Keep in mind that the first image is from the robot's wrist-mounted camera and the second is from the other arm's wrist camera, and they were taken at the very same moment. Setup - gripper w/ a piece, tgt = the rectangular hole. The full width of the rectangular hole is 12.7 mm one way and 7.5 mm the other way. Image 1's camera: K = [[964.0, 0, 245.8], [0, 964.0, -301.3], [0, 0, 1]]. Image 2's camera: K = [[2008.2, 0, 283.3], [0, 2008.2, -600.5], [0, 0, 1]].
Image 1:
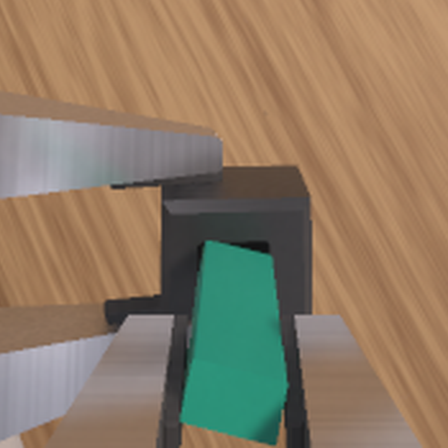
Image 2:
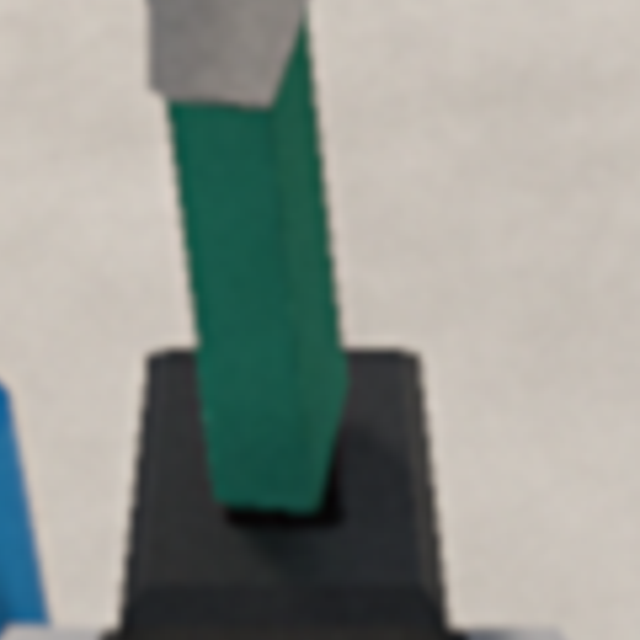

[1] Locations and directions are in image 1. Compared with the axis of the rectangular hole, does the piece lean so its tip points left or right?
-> right
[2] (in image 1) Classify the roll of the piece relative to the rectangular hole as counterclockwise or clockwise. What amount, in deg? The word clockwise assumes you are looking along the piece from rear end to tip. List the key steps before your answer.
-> Across its tip, its midline runs from (201, 260) to (268, 277)
Matched to the rectangular hole, that would run from (200, 269) to (269, 269)
So it's rolled about 13° clockwise
Answer: clockwise, 13°
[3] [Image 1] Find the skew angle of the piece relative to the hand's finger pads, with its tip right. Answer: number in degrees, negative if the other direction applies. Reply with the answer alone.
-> 0
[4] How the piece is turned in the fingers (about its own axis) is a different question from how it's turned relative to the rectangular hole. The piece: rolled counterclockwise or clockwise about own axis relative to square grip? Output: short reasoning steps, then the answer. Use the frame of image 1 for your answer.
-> Across its tip, its midline runs from (201, 260) to (268, 277)
Square in the fingers, that would run from (200, 269) to (269, 269)
So it's rolled about 12° clockwise
Answer: clockwise
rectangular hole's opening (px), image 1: (234, 265)
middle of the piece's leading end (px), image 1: (234, 269)
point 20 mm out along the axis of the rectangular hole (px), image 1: (242, 316)
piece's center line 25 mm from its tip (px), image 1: (234, 318)
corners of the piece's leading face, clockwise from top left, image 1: (205, 239), (272, 255), (264, 299), (196, 282)
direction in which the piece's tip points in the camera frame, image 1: [-0.01, 0.27, 0.96]
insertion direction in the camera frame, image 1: [-0.08, 0.17, 0.98]
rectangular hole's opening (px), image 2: (285, 461)
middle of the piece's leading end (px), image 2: (283, 438)
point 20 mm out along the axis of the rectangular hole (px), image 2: (285, 195)
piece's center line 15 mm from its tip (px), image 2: (261, 249)
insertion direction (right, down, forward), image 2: [0.00, 0.99, 0.16]
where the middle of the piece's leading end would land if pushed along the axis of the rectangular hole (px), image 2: (283, 461)
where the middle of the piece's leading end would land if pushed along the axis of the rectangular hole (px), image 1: (234, 265)
